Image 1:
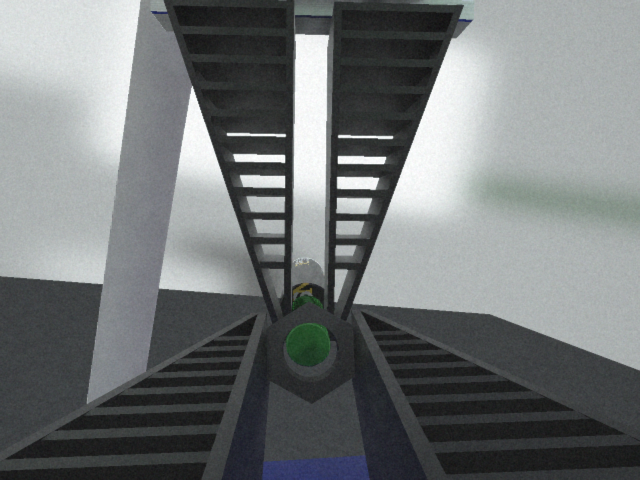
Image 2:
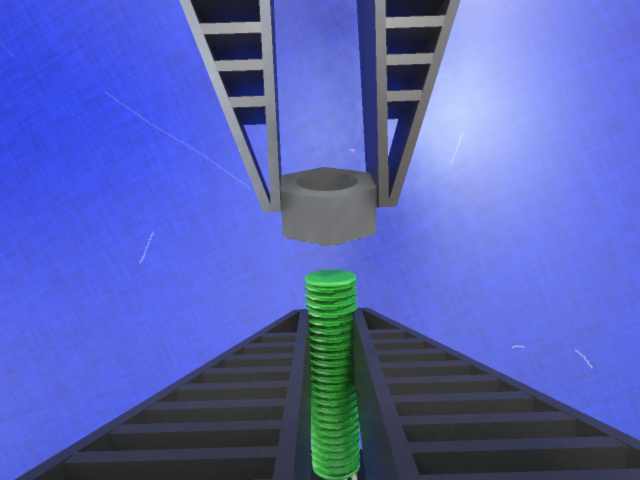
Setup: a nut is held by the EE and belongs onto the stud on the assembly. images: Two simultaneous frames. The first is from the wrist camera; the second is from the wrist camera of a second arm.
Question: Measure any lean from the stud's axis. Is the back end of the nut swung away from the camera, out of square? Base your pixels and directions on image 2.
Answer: No

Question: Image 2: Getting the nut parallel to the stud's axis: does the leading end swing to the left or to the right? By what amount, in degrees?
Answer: right, 1 deg

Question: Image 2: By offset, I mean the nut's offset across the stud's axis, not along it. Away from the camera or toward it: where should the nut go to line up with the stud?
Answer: Away from it

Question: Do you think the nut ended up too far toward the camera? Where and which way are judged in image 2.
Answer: Yes
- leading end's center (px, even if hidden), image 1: (310, 349)
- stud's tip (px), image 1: (308, 345)
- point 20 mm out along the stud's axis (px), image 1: (309, 367)
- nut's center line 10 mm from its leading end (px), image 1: (310, 352)
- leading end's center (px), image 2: (327, 226)
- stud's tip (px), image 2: (330, 275)
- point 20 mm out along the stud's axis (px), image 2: (327, 186)
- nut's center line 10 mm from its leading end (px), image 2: (327, 182)
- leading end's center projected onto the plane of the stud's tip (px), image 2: (329, 278)
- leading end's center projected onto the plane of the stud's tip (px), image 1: (309, 338)
